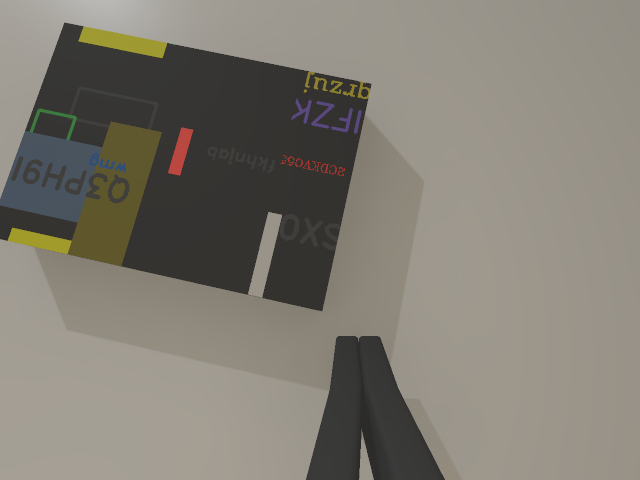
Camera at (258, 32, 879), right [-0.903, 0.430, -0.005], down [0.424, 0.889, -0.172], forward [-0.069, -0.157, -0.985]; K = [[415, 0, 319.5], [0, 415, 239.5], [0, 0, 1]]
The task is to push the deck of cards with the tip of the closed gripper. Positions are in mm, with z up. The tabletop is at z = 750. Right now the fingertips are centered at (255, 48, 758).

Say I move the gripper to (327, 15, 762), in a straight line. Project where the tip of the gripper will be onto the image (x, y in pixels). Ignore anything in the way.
(66, 366)

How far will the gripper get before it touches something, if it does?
All the way

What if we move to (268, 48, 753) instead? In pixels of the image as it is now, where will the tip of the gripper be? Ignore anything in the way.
(314, 378)

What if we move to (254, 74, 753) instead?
(396, 438)

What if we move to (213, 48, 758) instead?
(488, 295)

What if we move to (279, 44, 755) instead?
(273, 381)

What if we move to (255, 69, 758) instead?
(390, 430)

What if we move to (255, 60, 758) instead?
(375, 397)
